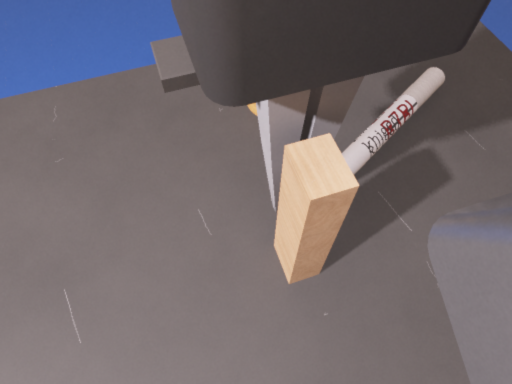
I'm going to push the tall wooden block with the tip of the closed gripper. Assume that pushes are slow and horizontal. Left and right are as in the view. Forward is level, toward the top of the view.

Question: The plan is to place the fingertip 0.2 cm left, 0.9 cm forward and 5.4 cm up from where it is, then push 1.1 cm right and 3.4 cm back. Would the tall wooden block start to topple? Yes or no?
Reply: Yes
